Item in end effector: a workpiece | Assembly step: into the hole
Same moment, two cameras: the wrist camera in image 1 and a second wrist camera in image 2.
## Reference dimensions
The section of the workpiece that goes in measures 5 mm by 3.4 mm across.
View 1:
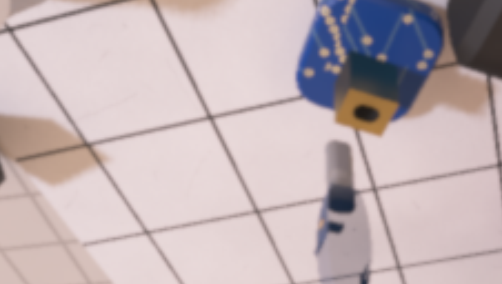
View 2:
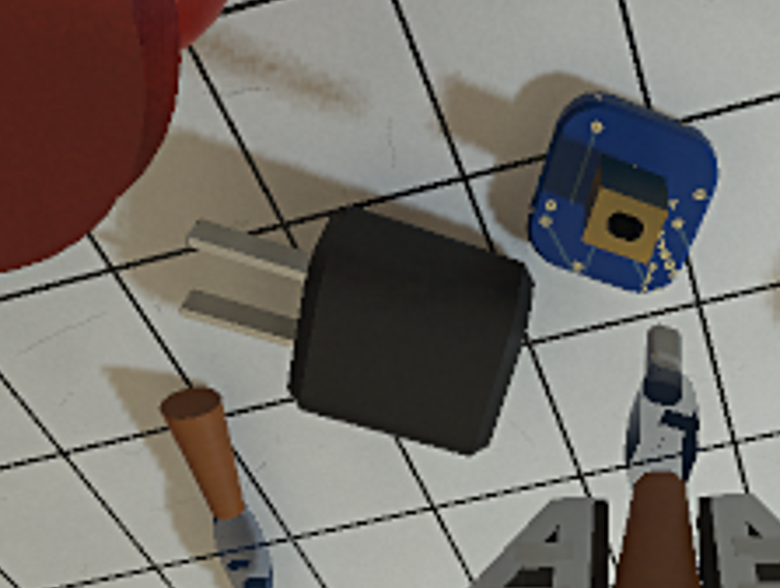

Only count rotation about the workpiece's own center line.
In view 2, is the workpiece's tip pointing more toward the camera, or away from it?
Away
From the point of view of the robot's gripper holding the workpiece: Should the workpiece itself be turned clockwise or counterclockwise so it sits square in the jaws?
Counterclockwise
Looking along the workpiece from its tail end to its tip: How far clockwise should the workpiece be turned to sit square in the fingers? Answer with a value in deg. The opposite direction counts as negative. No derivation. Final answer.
-20
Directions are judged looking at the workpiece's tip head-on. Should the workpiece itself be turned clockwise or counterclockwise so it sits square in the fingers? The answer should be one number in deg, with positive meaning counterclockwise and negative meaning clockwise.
-20
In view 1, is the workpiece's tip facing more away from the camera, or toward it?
Away
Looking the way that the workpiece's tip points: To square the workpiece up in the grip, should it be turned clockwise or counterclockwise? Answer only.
Counterclockwise
